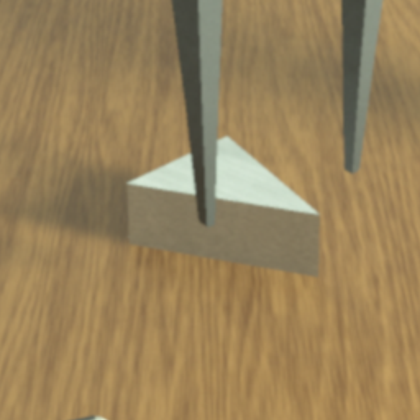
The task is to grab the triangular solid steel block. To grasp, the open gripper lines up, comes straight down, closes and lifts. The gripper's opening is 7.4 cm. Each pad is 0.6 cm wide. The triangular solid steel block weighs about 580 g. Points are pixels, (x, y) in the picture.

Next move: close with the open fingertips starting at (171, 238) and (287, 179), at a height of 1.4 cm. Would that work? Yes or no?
Yes
